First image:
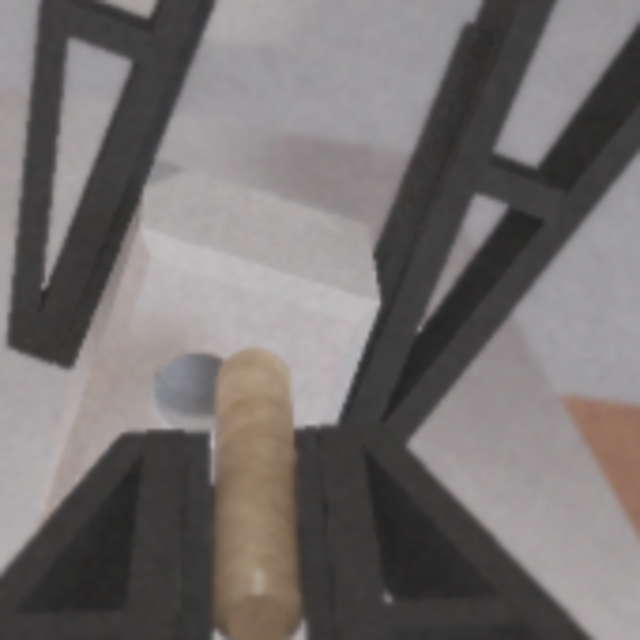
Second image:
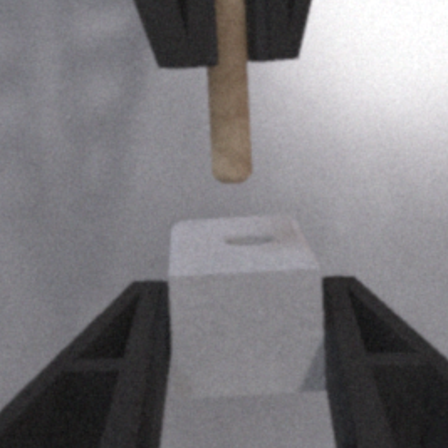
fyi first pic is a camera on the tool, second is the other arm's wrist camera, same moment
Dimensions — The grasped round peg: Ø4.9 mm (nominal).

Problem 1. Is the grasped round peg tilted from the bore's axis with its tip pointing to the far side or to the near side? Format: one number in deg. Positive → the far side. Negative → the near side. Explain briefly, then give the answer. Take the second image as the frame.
If it were straight, the grasped round peg would be seen about 79° from end-on
It's seen about 79° from end-on
Its rear end leans 79 - 79 = 0°
Final answer: 0
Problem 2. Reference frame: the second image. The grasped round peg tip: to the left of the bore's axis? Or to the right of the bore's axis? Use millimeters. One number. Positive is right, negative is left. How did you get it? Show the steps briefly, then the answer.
Tip at (232, 181), bore at (248, 238)
Gap along the axis ≈ 8.6 mm
Pushed straight in, it lands at (236, 252)
Its miss has a component of 13.0 px left
Scale that way ≈ 8.17 px/mm
Offset = 13.0 / 8.17 = 1.6 mm
Final answer: -1.6
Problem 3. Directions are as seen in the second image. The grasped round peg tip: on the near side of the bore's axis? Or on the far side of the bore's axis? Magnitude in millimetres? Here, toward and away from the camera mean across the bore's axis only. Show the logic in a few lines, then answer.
The second image: tip at (232, 181), bore at (248, 238)
The first image: tip at (254, 376), bore at (198, 396)
Let g be the gap along the axis, d the offset away from the second image's camera, and s the offset to the right in the second image
s ≈ -1.6 mm
In the second image it looks 6.7 mm out along the axis: 0.97 g + 0.24 d = 6.7
In the first image it looks -1.4 mm out along the axis: 0.43 g + 0.86 d - 0.28 s = -1.4
Solving: g = 8.5 mm, d = -6.4 mm
Final answer: Near side, 6.4 mm
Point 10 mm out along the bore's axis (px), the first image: (195, 465)
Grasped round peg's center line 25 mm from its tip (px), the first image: (256, 580)
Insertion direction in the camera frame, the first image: [0.02, -0.21, 0.98]
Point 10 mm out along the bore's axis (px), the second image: (244, 160)
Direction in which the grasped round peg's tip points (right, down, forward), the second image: [0.05, 1.00, 0.07]
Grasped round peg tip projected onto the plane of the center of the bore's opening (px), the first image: (253, 322)
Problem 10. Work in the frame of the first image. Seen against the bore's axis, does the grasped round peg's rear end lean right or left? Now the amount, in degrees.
0°
